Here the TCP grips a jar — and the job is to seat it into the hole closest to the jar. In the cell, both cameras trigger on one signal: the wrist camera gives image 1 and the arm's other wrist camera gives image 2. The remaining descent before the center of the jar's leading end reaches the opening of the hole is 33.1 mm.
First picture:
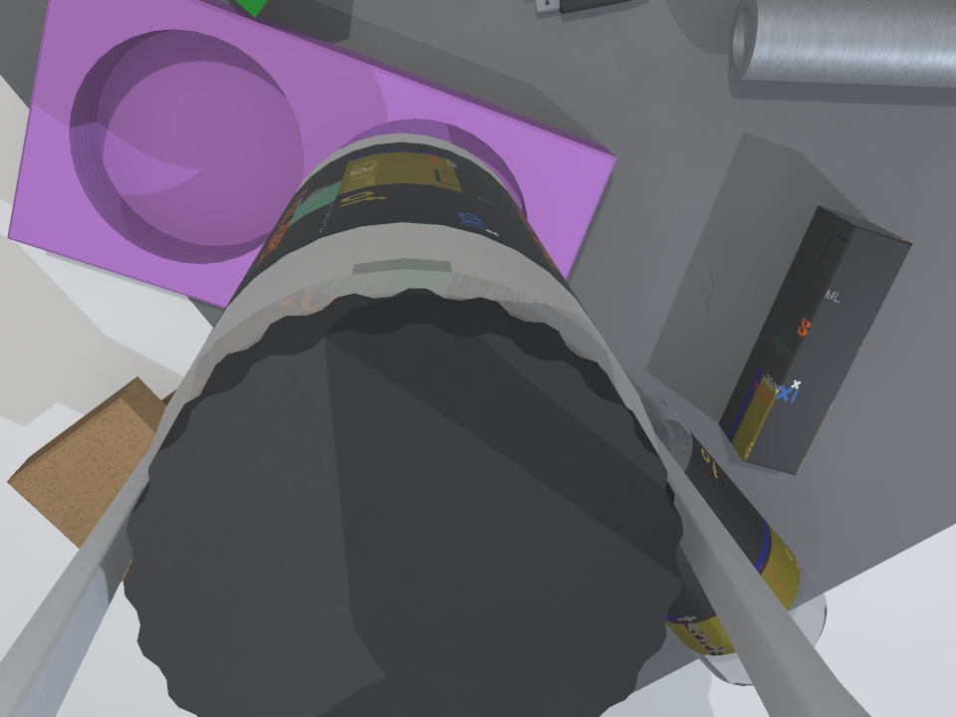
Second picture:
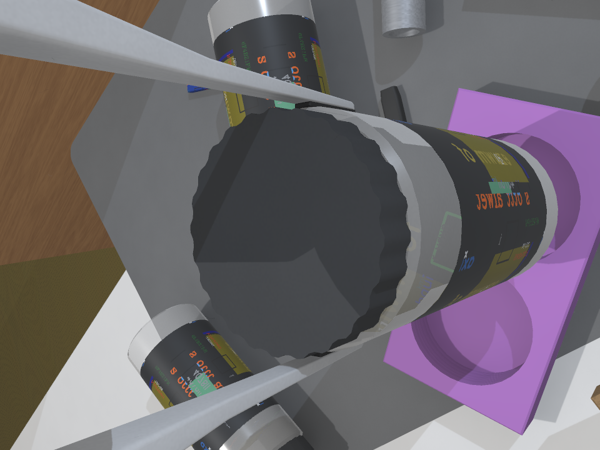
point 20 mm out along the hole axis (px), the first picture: [415, 250]
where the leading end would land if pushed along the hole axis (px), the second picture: [504, 205]
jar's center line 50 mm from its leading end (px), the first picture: [405, 319]
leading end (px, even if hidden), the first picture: [404, 258]
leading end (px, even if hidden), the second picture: [481, 211]
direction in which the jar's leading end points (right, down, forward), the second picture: [0.61, -0.06, 0.79]
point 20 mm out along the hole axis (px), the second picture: [494, 203]
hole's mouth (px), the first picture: [417, 232]
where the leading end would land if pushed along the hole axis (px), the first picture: [408, 227]
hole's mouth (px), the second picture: [507, 200]
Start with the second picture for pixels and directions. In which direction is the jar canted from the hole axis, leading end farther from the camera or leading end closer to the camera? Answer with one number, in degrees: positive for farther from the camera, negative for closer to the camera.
-0.4
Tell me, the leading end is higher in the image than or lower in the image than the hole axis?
lower
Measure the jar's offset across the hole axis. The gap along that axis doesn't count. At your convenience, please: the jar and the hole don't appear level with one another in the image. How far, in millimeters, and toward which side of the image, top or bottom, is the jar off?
Toward the bottom, 2.2 mm
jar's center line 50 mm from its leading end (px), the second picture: [434, 216]
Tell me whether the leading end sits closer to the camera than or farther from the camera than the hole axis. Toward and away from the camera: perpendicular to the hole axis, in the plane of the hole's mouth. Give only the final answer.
farther
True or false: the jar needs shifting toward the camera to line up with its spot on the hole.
True
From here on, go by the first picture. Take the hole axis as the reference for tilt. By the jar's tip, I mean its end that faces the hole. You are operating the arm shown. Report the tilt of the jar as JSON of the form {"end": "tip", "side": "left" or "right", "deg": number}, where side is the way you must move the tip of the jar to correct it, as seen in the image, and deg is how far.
{"end": "tip", "side": "right", "deg": 2.8}
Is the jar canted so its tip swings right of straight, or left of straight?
Left
